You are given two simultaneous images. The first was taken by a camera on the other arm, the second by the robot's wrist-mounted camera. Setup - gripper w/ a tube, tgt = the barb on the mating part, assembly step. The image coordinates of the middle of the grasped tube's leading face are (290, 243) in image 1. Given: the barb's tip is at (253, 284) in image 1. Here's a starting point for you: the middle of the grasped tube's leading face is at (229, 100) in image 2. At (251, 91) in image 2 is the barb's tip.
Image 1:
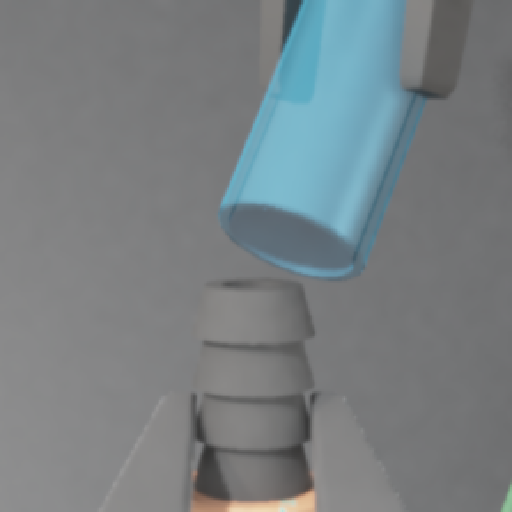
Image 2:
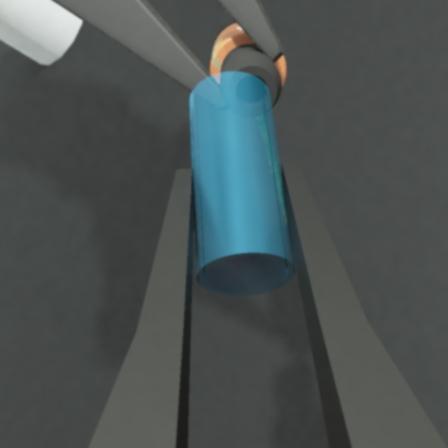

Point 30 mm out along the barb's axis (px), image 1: (253, 21)
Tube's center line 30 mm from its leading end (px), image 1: (373, 29)
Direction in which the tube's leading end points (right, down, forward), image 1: [-0.35, 0.91, -0.22]
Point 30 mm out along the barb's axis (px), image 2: (258, 125)
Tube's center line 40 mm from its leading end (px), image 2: (244, 256)
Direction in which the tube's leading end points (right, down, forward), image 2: [-0.05, -0.84, 0.54]
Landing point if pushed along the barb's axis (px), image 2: (229, 95)
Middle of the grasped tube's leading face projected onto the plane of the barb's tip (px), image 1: (289, 287)

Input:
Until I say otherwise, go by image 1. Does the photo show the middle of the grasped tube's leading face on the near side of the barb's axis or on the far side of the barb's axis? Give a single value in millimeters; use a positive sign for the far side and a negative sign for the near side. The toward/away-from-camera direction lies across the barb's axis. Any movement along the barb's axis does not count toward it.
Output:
-3

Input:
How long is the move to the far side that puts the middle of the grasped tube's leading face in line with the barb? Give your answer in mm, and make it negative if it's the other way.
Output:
3

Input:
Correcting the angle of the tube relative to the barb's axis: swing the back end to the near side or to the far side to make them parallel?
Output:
Near side

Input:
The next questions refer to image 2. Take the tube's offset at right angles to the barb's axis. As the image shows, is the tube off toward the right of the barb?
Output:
No

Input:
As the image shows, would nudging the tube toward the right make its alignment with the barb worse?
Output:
No
